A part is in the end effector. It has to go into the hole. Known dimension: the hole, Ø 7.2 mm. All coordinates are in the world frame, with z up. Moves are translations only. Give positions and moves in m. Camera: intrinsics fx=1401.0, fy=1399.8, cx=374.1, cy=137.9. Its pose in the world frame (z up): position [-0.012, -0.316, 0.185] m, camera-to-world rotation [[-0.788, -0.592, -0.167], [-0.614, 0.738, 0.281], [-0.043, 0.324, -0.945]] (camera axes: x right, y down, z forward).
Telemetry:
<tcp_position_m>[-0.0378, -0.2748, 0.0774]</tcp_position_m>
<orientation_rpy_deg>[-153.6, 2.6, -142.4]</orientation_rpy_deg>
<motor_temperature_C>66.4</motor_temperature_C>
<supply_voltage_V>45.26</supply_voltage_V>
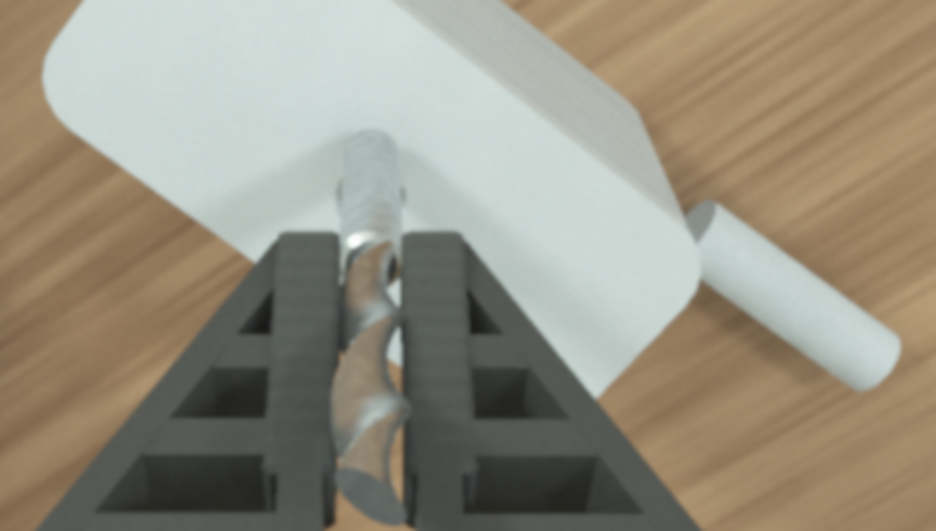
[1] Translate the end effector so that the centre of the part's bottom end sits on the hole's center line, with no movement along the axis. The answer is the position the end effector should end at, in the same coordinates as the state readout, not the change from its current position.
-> [-0.0413, -0.2700, 0.0774]
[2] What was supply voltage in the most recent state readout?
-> 45.26 V
